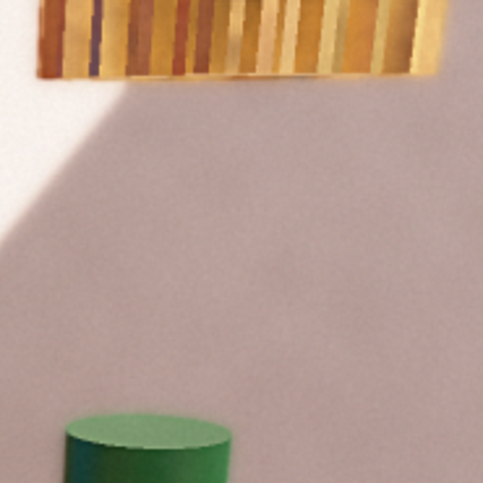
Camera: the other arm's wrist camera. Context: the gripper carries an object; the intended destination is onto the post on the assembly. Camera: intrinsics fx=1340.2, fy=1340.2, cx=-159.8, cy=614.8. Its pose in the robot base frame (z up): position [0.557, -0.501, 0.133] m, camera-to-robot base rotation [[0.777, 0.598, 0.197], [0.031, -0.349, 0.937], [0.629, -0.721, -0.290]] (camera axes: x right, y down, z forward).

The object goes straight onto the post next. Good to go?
Not yet. Shift the object 3.2 mm left and 12.0 mm to the near side. Then push it straight on.

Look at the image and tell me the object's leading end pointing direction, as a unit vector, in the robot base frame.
[0.63, 0.00, -0.77]

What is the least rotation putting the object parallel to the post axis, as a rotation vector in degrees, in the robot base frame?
[0, 0, 0]

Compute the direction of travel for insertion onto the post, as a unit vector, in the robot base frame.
[0.63, 0.00, -0.77]
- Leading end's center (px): [229, 78]
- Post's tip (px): [147, 429]
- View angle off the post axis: 78°
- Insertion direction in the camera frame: [0.01, 0.94, 0.35]
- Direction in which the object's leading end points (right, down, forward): [0.01, 0.94, 0.35]
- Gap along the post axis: 20.2 mm
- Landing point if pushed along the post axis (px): [201, 394]
